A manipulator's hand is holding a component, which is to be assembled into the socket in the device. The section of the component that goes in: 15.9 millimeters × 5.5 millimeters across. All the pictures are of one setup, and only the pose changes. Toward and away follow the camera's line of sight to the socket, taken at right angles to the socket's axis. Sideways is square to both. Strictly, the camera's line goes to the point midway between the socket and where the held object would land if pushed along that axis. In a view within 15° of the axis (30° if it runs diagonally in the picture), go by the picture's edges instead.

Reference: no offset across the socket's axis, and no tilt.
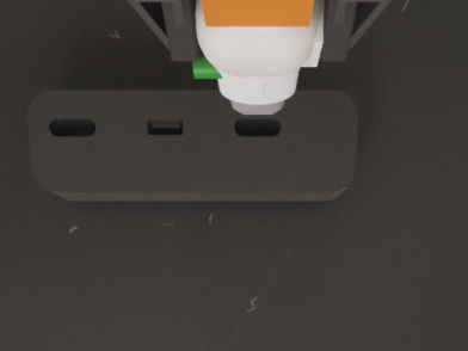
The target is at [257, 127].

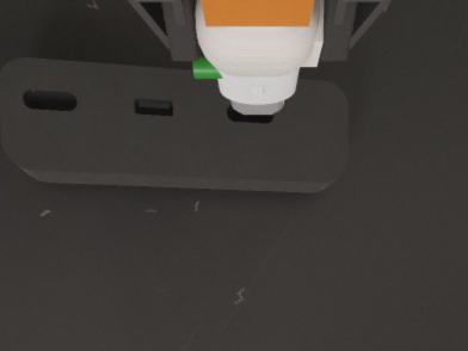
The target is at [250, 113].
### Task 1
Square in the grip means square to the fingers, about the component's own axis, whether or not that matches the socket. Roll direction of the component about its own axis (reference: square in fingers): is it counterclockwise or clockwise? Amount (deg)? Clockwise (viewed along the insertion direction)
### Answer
0°

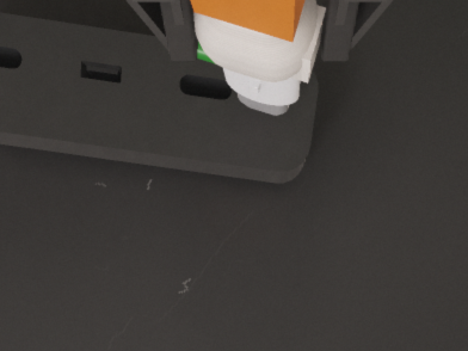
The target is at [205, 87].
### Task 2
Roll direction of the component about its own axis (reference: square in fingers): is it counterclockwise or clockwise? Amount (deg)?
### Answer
17° clockwise

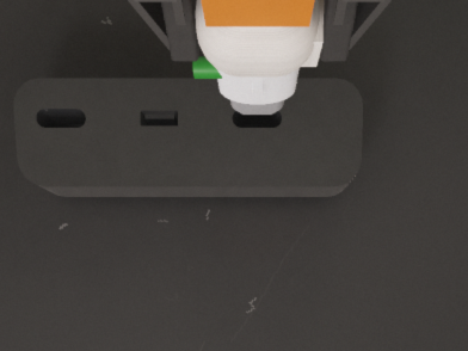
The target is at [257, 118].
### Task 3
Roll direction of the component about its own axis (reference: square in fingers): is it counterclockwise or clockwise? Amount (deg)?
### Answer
0°

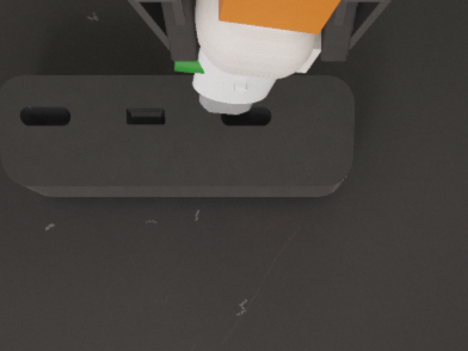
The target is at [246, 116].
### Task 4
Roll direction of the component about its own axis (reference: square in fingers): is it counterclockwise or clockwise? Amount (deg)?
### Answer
1° counterclockwise

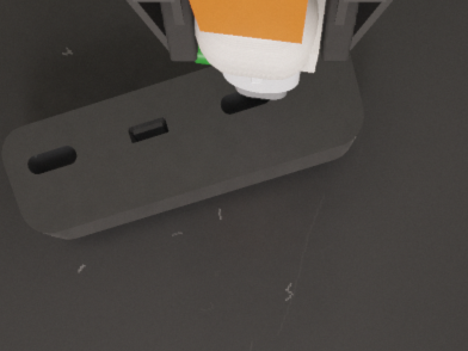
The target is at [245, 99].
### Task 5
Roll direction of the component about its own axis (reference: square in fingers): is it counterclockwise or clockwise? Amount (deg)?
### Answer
7° clockwise
